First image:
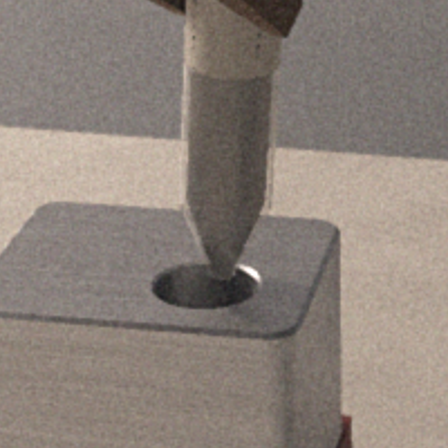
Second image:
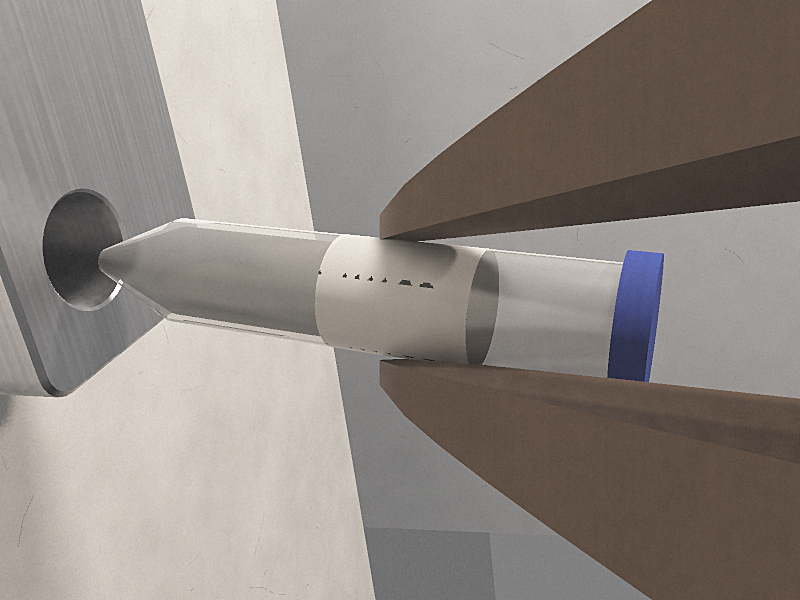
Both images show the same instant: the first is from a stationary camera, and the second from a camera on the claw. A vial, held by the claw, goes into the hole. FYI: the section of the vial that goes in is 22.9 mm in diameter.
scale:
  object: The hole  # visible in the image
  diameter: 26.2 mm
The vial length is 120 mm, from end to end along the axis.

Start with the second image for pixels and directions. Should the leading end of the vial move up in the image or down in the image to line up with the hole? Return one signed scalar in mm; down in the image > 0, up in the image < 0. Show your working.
Tip at [107, 260], hole at [88, 250]
Gap along the axis ≈ 2.0 mm
Pushed straight in, it lands at [99, 260]
Its miss has a component of 10.9 px down in the image
Scale that way ≈ 4.4 px/mm
Offset = 10.9 / 4.4 = 2.5 mm
Final answer: -2.5
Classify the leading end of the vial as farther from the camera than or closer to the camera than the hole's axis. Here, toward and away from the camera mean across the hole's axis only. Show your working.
The second image: tip at [107, 260], hole at [88, 250]
The first image: tip at [222, 273], hole at [206, 284]
Let g be the gap along the axis, d the offset away from the second image's camera, and s the offset downward in the second image
s ≈ 2.5 mm
In the second image it looks 3.8 mm out along the axis: 0.76 g + 0.64 d - 0.01 s = 3.8
In the first image it looks 4.1 mm across the axis (right is positive): 0.58 d + 0.81 s = 4.1
Solving: g = 2.0 mm, d = 3.6 mm
Final answer: farther
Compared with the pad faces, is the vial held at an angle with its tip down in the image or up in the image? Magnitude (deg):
up, 7°
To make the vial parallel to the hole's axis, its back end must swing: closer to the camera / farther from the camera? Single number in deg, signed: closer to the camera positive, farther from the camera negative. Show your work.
Tip at [107, 260]
50 mm back along its center line: [299, 285]
If it were straight, that would be at [306, 256]
The difference has a component of 5.3 px closer to the camera
At about 2.08 px/mm, that's 5.3 / 2.08 = 2.5 mm
Its back end leans asin(2.5 / 50) = 3° that way, so its tip points farther from the camera
Final answer: -3
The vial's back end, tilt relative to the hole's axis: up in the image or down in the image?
down
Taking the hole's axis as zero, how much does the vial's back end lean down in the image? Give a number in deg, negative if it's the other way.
+7
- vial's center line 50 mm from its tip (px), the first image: [230, 94]
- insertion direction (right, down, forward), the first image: [0.02, 0.95, 0.30]
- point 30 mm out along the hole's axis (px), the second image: [204, 247]
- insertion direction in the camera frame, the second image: [-0.95, 0.00, 0.31]
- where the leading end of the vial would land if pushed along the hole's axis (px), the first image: [222, 280]
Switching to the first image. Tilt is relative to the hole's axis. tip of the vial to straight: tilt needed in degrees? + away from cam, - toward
-6°
